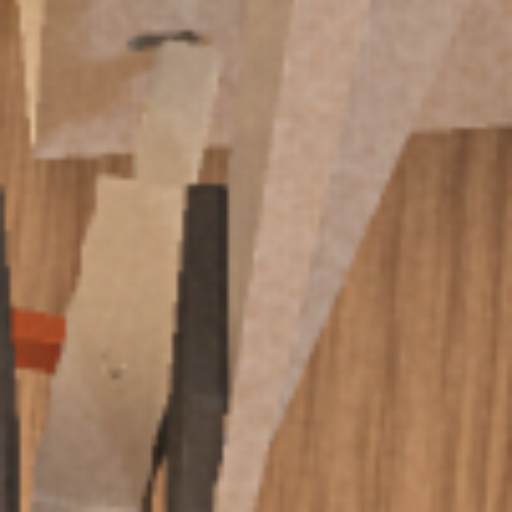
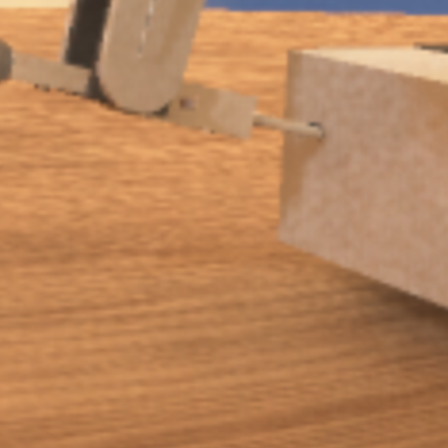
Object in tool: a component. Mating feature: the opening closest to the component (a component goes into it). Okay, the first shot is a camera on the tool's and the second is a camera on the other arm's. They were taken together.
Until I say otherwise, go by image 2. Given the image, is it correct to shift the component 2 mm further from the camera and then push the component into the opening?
No. Swing the component's tail end 15 degrees toward the bottom of the picture and 15 degrees nearer to the camera, pivoting on its leading end. Twist it 6 degrees clockwise, as seen from its tail end. Then make that move, and slide it straight in.
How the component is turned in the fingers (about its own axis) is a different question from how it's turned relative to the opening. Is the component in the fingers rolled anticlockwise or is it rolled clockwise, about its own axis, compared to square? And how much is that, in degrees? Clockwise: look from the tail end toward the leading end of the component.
Unclear from this view: somewhere between 23 degrees clockwise and 9 degrees anticlockwise. A closer look or another angle would help.
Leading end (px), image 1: (191, 51)
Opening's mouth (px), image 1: (163, 40)
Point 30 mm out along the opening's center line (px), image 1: (199, 466)
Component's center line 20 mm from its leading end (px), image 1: (134, 306)
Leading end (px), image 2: (317, 133)
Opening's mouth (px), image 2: (314, 130)
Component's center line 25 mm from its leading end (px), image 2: (175, 102)
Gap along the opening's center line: 1 mm
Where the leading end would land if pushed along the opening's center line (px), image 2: (321, 133)
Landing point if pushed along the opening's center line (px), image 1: (190, 39)
